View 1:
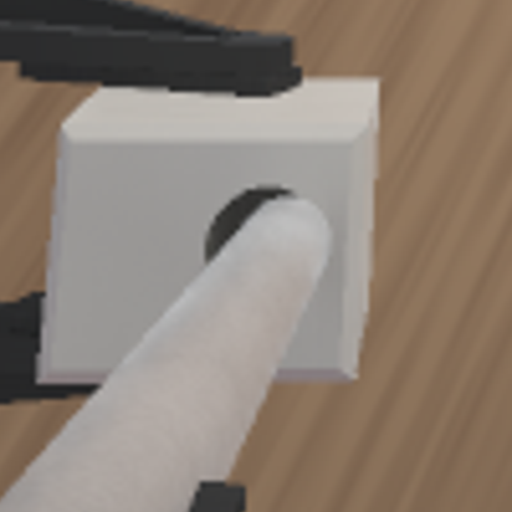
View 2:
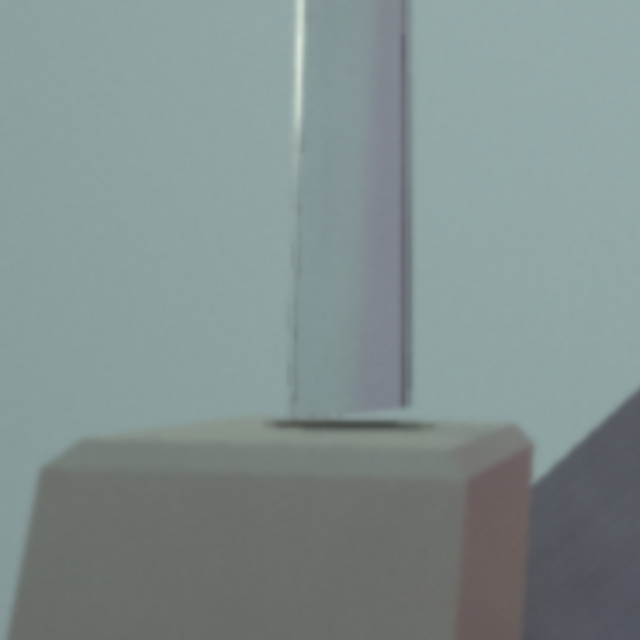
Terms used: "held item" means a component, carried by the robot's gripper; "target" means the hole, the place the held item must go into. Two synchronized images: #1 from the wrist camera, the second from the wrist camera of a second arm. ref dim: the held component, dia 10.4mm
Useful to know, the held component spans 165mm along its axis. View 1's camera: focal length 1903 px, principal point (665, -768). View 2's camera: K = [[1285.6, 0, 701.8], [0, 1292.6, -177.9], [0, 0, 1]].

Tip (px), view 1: (285, 245)
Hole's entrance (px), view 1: (264, 251)
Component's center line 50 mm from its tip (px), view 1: (241, 313)
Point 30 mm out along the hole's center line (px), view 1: (233, 327)
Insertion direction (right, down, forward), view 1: [-0.10, 0.26, 0.96]
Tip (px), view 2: (349, 413)
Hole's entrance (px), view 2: (350, 424)
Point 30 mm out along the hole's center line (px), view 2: (392, 61)
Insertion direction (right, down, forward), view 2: [-0.02, 0.93, -0.38]
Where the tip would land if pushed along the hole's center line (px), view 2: (348, 423)
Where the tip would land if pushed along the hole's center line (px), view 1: (286, 243)
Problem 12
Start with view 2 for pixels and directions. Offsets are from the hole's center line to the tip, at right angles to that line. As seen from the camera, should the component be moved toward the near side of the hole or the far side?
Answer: near
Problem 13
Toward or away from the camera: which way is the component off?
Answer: Away from the camera
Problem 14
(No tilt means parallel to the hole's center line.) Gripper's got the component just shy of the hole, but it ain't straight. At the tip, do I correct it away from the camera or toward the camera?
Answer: Away
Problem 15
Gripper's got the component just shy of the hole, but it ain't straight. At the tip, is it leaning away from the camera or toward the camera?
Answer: Toward
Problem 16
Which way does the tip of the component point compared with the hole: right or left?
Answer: Right
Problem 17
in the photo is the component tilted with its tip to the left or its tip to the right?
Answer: right
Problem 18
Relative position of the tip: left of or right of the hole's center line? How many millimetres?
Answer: 0 mm
